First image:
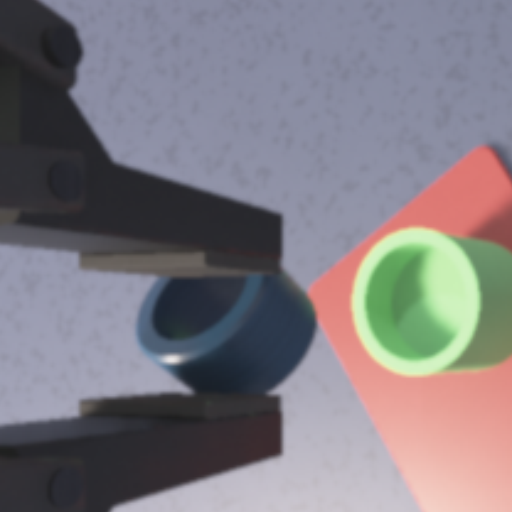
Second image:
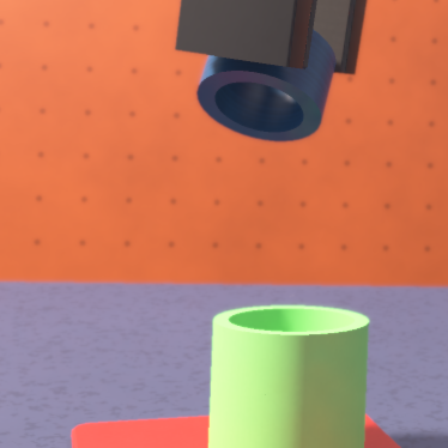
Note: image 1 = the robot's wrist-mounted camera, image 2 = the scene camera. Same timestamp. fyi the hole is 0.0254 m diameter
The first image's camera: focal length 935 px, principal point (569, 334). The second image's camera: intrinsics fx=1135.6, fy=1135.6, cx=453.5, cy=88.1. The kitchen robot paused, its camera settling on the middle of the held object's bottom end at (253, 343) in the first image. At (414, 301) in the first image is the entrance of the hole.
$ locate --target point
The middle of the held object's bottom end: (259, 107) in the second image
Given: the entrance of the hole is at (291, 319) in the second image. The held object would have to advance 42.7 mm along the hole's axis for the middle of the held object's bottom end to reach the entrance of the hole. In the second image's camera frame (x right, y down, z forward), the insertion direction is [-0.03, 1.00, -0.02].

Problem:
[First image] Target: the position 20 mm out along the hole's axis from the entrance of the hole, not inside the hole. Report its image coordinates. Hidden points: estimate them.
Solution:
(357, 298)

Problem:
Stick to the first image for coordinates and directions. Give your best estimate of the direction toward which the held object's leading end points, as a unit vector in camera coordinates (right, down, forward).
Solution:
[0.34, 0.55, 0.77]

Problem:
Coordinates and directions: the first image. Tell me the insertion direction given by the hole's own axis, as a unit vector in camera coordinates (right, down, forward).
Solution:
[0.39, 0.00, 0.92]

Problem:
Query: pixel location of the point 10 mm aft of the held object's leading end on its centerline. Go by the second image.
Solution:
(271, 66)

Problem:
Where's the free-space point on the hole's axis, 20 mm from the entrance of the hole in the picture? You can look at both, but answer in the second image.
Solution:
(295, 220)

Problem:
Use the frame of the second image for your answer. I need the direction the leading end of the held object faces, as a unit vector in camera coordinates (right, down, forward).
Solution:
[-0.14, 0.82, -0.55]

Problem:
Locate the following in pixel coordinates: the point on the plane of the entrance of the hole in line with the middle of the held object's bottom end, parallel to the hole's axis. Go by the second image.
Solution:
(250, 324)

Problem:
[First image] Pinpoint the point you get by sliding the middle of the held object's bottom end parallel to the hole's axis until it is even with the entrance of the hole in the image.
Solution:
(393, 342)

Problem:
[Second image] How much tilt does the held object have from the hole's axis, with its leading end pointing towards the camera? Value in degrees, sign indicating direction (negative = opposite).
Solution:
32

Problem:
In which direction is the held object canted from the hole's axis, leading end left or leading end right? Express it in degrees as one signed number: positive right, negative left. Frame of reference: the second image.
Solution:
-11

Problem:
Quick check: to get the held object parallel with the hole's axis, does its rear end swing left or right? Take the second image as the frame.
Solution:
left

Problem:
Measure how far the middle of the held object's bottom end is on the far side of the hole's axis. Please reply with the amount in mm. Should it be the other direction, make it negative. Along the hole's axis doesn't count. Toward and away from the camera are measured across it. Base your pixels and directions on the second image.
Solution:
-6.0

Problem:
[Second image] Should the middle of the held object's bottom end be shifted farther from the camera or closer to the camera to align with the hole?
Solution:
farther
